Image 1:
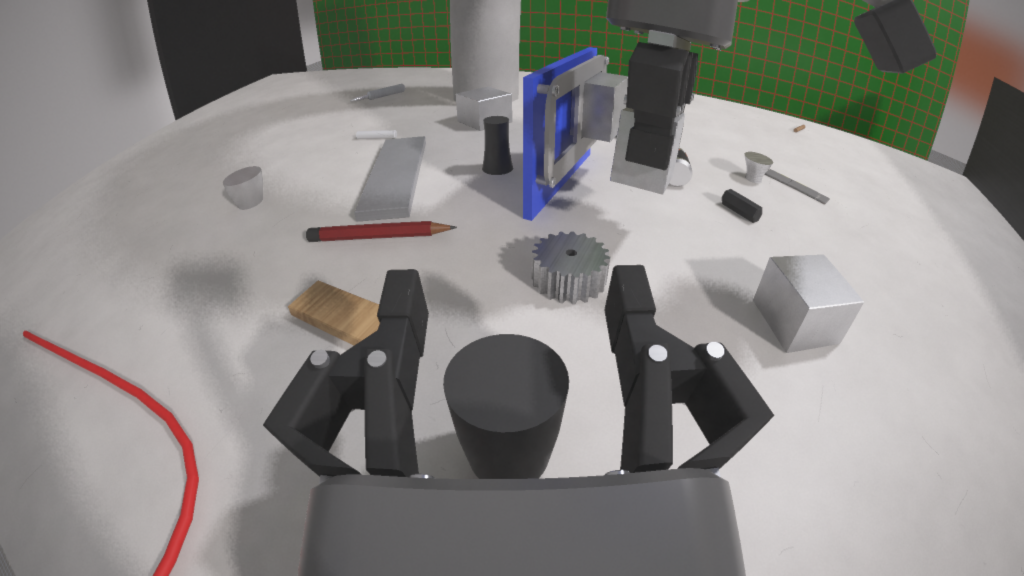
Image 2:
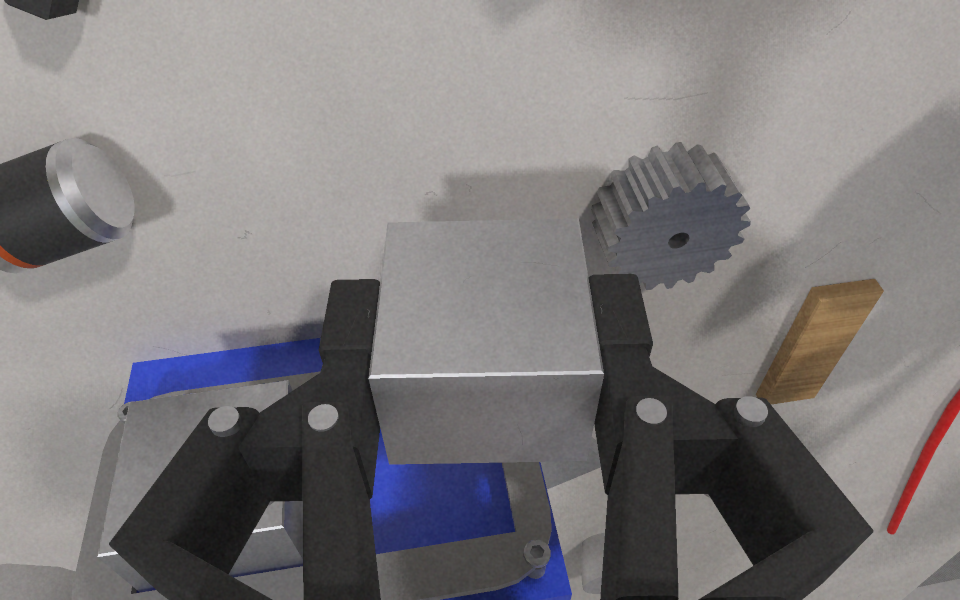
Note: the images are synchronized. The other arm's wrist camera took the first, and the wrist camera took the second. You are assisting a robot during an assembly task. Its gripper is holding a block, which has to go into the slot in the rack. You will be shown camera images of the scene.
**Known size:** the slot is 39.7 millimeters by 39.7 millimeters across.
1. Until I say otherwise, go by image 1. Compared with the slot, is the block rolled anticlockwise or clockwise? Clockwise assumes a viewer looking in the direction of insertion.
clockwise

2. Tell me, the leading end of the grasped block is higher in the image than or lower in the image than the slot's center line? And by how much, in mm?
lower, 3.3 mm

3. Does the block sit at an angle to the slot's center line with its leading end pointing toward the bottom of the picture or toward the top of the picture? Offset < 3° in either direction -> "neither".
neither

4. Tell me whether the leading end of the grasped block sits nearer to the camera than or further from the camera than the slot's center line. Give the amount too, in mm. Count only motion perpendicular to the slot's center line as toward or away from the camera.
nearer, 15.8 mm

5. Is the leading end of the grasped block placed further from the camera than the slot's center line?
no
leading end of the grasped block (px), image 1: (623, 139)
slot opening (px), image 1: (567, 123)
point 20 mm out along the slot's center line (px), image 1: (599, 129)
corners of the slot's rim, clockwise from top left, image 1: (556, 99), (579, 84), (576, 143), (554, 165)
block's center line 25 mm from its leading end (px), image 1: (668, 150)
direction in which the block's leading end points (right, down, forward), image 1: [-0.89, -0.30, 0.33]
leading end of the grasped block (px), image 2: (486, 383)
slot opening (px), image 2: (424, 468)
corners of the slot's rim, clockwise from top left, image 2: (343, 413), (488, 392), (516, 531), (348, 558)
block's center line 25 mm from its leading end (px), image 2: (484, 303)
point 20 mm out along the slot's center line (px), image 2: (417, 428)
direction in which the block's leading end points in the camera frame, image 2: [0.02, 0.67, 0.75]
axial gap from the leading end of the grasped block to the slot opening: 38.0 mm
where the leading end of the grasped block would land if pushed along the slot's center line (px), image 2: (487, 467)
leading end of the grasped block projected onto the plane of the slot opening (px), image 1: (557, 127)
